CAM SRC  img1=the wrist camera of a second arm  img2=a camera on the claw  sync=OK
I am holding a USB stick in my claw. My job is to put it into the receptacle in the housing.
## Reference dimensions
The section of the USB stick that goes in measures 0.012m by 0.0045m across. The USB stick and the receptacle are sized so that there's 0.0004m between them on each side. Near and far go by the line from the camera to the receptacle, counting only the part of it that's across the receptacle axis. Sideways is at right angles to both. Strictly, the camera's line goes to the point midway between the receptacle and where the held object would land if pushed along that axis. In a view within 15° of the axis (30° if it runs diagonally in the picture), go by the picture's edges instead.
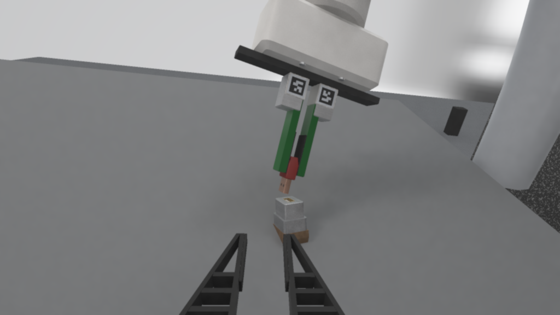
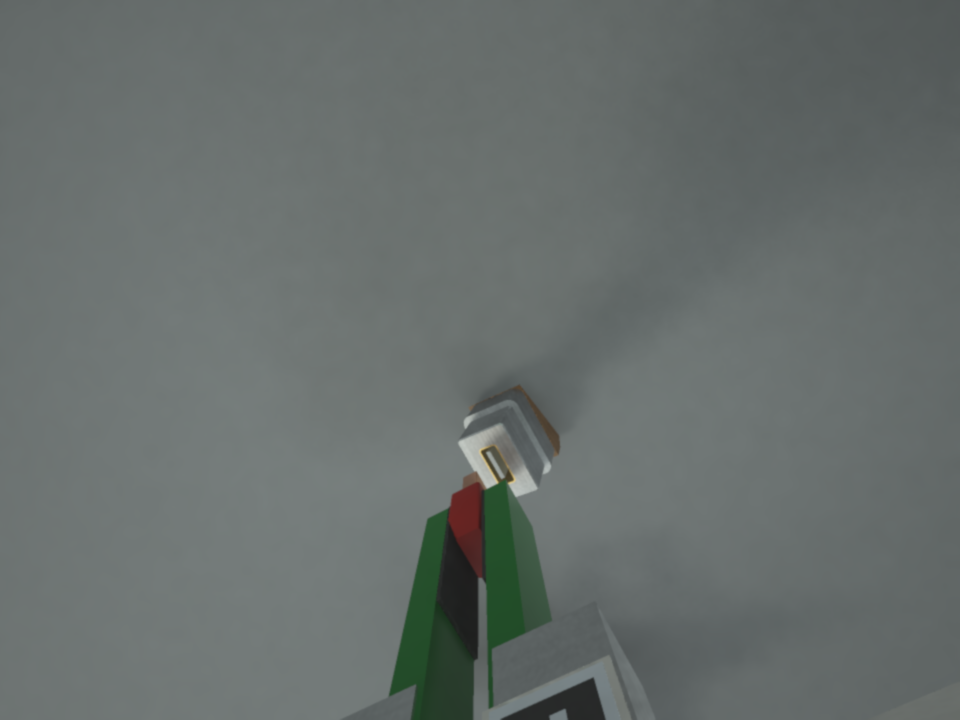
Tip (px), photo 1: [283, 192]
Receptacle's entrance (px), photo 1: [288, 199]
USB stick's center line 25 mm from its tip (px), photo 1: [290, 162]
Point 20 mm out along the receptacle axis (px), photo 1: [287, 176]
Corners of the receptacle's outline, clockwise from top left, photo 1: [283, 198], [288, 197], [294, 201], [288, 202]
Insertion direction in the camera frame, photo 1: [0.05, 0.99, 0.09]
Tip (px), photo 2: [479, 490]
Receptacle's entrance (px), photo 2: [497, 465]
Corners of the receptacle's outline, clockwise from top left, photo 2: [479, 450], [494, 444], [515, 480], [500, 485]
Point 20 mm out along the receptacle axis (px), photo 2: [479, 505]
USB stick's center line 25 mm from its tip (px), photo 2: [479, 540]
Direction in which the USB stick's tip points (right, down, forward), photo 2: [0.00, -0.18, 0.98]
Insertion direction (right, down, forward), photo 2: [0.27, -0.31, 0.91]
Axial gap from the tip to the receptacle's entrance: 7.5 mm
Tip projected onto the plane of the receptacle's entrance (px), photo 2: [486, 476]
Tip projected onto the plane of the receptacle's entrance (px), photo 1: [283, 201]

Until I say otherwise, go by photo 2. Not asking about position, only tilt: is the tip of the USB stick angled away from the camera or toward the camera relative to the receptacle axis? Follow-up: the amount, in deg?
Away, 13.4 degrees

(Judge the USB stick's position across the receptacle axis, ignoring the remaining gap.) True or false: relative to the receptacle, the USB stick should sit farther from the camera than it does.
False

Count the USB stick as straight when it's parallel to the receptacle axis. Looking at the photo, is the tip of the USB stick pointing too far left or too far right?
It's pointing too far left.

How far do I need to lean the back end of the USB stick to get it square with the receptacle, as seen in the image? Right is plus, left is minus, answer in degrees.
-11.5°

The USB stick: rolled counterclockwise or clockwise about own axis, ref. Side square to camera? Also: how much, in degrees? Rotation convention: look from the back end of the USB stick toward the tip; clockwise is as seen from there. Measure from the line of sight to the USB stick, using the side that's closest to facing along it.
Counterclockwise, 28.4 degrees

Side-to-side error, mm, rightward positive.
-1.7 mm

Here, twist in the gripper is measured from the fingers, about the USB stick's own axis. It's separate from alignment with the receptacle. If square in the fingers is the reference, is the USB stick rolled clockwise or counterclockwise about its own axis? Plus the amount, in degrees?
0.0 degrees

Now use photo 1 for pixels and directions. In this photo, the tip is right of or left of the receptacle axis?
Left
